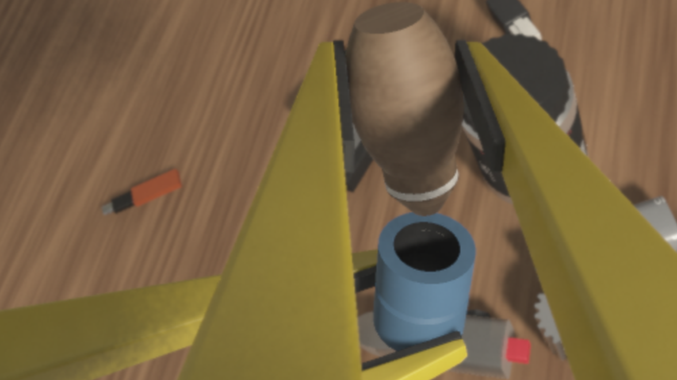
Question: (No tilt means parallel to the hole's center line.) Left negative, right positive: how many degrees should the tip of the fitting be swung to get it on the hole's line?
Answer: -14.4°

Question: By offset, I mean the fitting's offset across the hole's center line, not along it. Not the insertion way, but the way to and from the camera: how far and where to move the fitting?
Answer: 10.2 mm farther from the camera

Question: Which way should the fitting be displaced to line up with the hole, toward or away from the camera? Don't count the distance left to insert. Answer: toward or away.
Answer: away

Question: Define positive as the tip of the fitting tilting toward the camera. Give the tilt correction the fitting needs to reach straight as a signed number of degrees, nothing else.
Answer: -6.7

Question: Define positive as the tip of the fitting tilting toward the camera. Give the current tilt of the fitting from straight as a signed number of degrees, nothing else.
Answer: 6.7

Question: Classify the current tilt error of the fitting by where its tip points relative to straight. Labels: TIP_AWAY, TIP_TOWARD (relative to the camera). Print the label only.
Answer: TIP_TOWARD

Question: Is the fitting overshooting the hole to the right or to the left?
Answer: left
